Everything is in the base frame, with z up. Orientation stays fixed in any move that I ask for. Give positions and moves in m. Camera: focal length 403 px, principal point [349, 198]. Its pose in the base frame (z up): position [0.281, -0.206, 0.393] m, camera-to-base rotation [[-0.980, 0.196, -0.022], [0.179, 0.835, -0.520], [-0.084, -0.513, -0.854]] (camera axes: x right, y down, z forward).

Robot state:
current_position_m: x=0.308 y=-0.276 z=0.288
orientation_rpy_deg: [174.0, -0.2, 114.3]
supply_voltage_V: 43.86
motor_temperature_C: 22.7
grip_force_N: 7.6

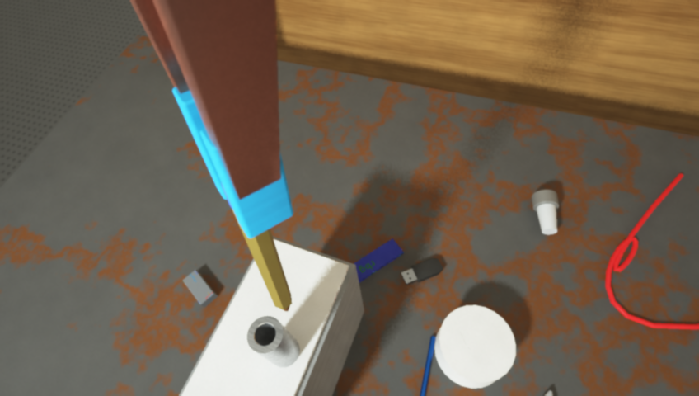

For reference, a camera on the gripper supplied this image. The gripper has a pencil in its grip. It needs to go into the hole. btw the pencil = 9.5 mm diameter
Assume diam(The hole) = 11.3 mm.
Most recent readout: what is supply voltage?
43.86 V

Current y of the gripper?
-0.276 m
